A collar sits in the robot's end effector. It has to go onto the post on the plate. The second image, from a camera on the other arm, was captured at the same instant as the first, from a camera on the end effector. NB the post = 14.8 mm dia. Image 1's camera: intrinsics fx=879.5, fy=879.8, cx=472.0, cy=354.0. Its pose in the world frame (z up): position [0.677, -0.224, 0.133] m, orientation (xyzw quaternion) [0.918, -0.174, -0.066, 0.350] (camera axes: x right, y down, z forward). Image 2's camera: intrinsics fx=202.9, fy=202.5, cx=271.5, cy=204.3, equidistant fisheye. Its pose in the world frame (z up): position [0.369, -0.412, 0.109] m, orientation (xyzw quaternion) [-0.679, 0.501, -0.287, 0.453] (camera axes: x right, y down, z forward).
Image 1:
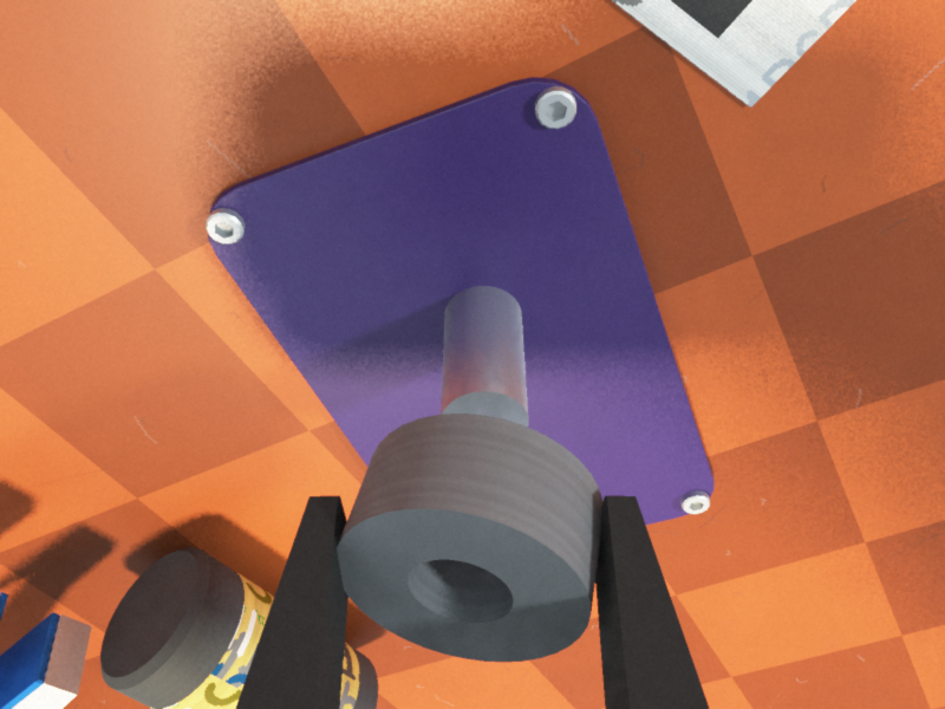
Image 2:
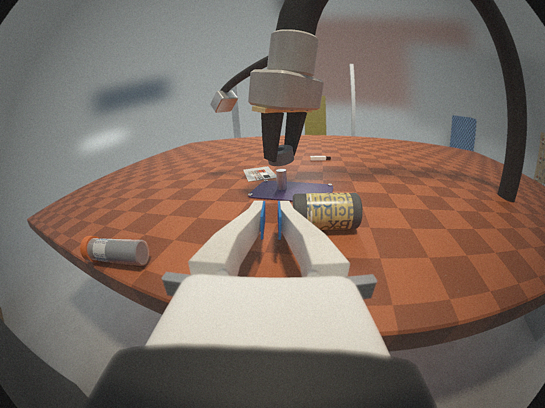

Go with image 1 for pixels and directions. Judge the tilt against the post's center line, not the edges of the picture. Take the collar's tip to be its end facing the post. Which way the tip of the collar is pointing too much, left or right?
It points too much to the right.
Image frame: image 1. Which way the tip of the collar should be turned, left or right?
It should be turned to the left.
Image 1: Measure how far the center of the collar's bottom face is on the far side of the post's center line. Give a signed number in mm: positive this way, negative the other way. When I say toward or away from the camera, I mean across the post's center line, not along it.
1.5
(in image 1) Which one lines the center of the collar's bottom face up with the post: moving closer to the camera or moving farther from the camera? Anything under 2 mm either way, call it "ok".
ok
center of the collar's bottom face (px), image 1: (484, 496)
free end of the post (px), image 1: (484, 422)
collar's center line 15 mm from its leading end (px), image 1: (464, 576)
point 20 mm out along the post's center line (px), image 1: (485, 518)
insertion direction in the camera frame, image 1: [0.00, -0.67, 0.75]
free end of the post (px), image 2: (281, 170)
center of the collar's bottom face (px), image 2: (281, 160)
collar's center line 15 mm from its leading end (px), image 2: (279, 151)
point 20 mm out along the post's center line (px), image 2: (280, 156)
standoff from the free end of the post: 14.4 mm
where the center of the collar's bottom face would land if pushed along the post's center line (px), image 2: (281, 170)
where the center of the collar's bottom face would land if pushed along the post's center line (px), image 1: (483, 429)
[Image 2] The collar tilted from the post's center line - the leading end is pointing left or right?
right
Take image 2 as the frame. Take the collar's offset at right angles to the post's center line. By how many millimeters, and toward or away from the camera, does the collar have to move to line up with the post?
1.1 mm away from the camera.
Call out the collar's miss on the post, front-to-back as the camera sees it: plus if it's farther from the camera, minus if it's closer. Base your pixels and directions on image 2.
-1.1 mm
